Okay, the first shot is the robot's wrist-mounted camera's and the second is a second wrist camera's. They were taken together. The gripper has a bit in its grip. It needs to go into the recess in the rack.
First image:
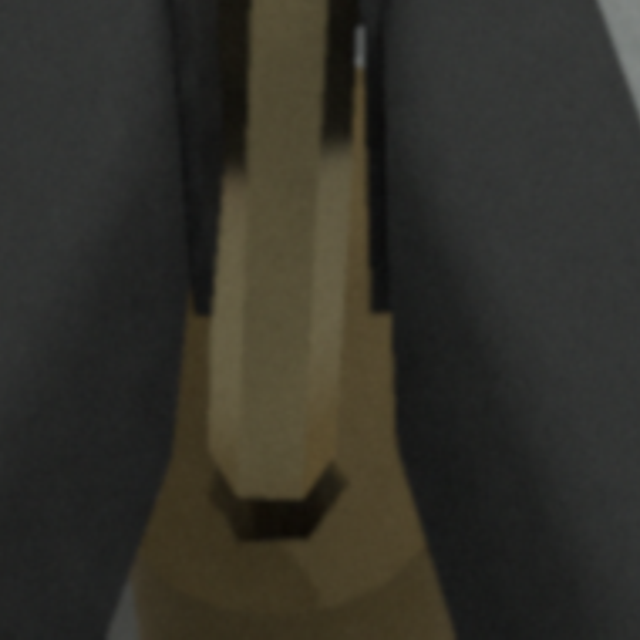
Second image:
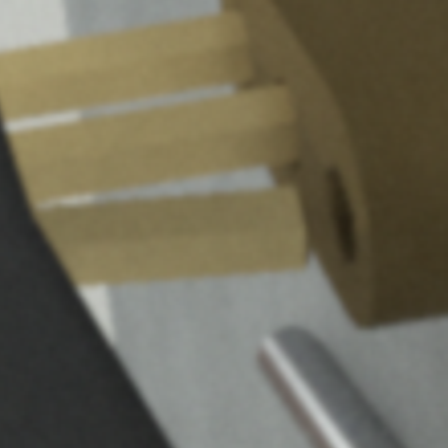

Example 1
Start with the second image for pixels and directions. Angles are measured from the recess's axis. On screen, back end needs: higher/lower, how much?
Lower, 5°
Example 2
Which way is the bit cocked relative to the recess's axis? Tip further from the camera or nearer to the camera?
Further
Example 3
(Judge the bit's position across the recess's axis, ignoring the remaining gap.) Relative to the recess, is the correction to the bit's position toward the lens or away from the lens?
Away from the lens
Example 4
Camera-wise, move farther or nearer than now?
Farther
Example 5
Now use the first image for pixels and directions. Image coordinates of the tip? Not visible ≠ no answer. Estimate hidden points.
[271, 457]
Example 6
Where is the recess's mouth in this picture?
[276, 485]
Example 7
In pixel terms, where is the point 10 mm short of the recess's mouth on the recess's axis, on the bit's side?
[265, 377]
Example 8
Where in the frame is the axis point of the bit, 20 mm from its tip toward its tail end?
[280, 224]
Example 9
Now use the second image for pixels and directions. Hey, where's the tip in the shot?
[300, 228]
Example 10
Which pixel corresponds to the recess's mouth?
[341, 215]
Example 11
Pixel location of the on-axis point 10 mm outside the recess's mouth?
[228, 233]
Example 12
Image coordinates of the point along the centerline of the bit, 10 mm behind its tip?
[186, 236]
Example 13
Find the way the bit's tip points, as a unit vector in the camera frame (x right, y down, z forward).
[1.00, -0.08, -0.03]
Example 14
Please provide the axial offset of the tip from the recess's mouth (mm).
3.9
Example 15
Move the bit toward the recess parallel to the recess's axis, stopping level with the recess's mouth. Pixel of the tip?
[344, 220]
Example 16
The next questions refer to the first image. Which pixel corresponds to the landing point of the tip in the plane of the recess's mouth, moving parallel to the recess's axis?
[275, 499]
